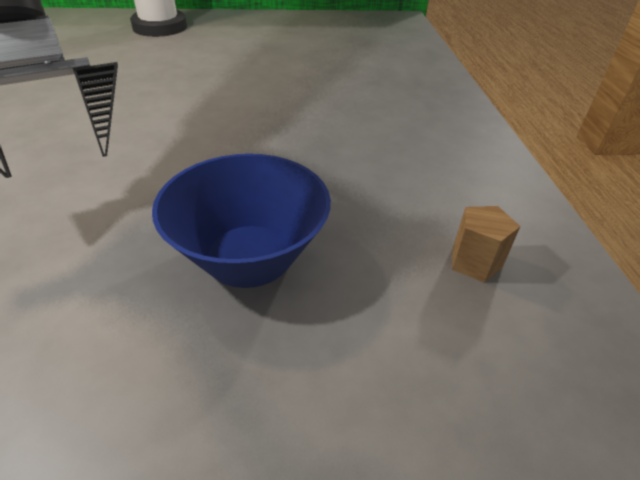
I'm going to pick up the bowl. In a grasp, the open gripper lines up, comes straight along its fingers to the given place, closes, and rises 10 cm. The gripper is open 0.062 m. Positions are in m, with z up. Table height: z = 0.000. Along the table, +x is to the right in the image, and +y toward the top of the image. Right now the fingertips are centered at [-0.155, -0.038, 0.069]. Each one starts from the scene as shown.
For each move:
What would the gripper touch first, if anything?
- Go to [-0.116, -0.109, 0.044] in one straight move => Nothing
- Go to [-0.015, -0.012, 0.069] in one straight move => Nothing
